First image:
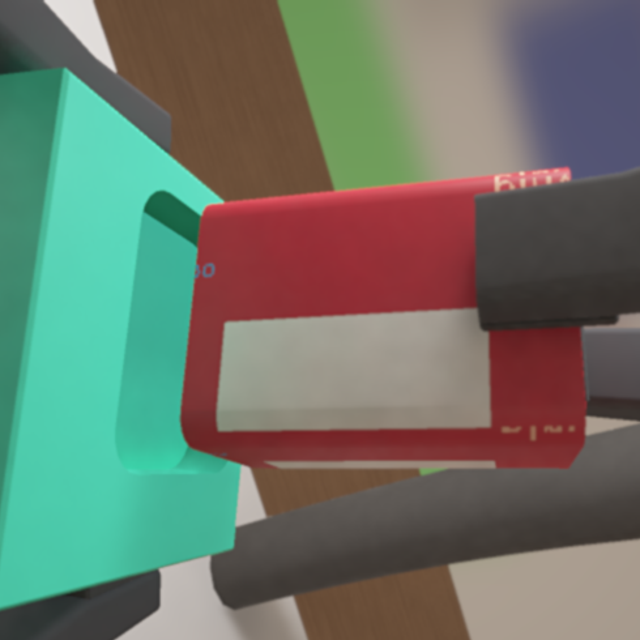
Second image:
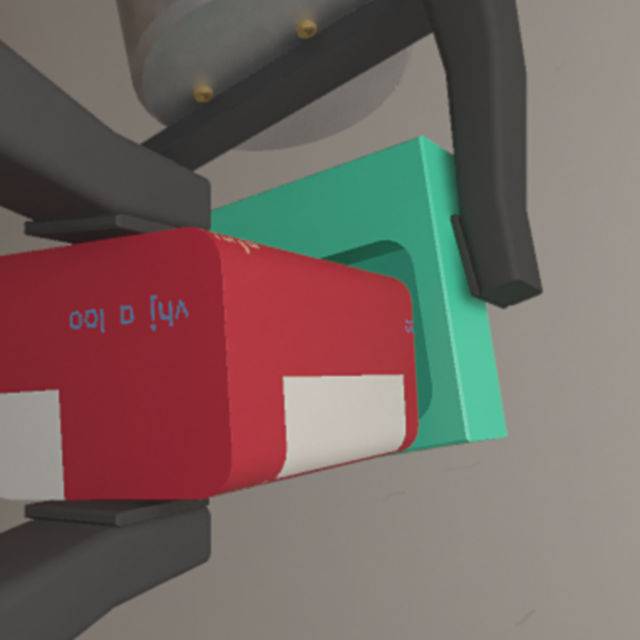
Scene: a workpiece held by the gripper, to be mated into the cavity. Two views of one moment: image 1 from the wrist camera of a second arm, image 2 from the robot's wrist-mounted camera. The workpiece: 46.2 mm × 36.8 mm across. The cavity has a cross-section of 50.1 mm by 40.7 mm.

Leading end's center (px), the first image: (234, 344)
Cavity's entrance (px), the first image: (194, 344)
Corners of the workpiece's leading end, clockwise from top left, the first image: (203, 192), (275, 276), (261, 471), (176, 444)
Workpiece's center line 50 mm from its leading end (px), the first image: (489, 332)
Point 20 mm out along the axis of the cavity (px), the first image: (289, 346)
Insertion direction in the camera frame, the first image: [-0.96, -0.04, 0.28]
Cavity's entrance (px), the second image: (325, 348)
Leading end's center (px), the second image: (317, 369)
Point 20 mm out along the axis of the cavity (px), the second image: (269, 343)
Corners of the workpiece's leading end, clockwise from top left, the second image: (224, 295), (410, 274), (420, 452), (233, 456)
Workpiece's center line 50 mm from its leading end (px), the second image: (158, 370)
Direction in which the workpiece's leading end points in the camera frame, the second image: [0.36, -0.01, 0.93]
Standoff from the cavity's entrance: 0.0059 m
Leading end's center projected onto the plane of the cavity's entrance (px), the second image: (332, 370)
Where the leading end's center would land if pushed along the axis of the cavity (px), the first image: (208, 343)
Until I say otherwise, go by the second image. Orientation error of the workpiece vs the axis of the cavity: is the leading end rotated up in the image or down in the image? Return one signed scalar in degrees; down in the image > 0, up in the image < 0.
-1
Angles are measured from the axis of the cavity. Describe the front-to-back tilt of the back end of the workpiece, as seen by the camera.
Leaning toward the camera
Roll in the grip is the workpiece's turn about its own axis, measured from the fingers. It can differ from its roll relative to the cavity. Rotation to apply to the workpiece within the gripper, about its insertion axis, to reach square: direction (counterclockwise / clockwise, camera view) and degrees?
clockwise, 4°
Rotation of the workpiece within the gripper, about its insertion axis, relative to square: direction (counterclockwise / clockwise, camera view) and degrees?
counterclockwise, 4°
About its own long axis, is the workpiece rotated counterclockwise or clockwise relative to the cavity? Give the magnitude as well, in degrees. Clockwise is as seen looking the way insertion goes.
Clockwise, 7 degrees
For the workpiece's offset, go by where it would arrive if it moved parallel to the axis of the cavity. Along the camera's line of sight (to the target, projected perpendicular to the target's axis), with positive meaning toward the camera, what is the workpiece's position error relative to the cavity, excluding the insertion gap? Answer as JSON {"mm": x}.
{"mm": 2.4}
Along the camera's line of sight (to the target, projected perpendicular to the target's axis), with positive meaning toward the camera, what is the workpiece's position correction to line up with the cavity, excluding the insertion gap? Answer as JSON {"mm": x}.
{"mm": -2.4}
